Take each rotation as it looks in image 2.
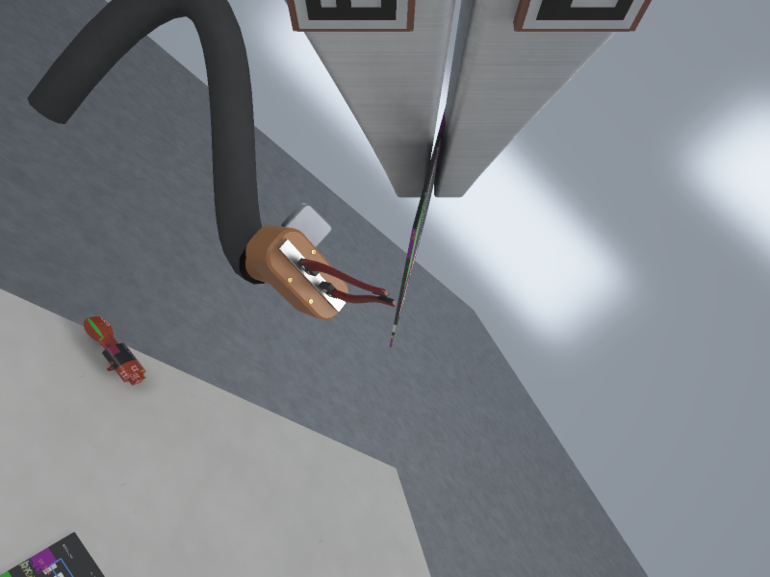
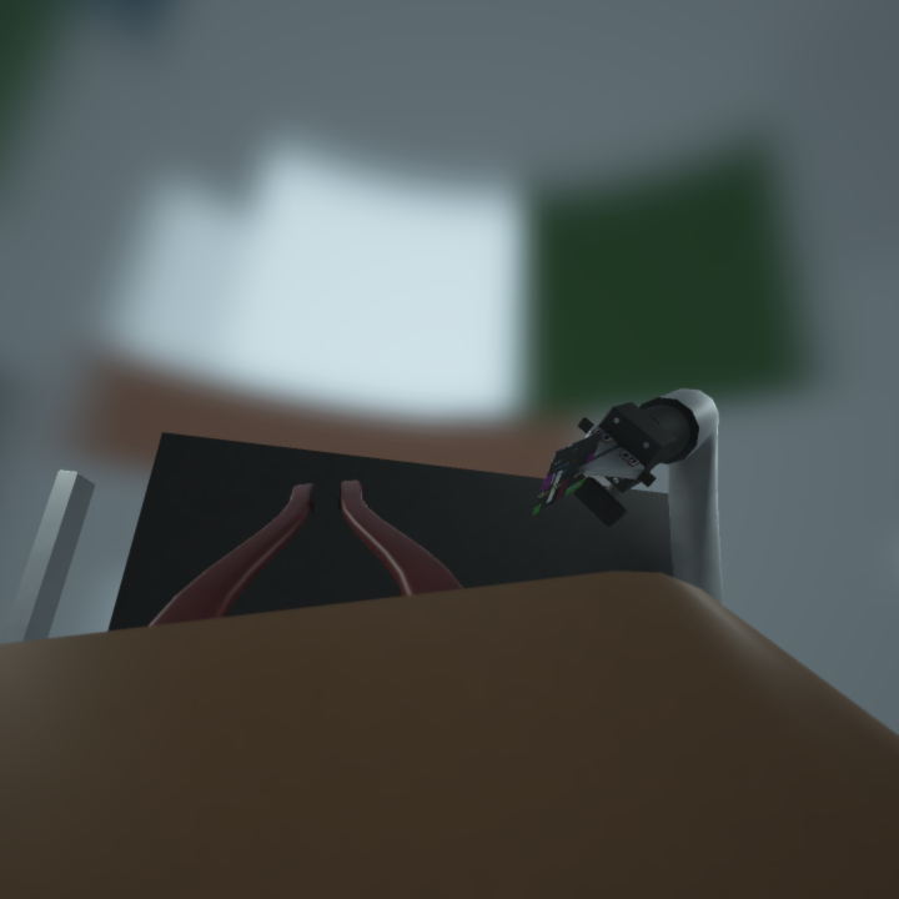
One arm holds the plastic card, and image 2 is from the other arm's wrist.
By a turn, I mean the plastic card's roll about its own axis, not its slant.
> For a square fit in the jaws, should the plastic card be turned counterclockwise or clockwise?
Clockwise
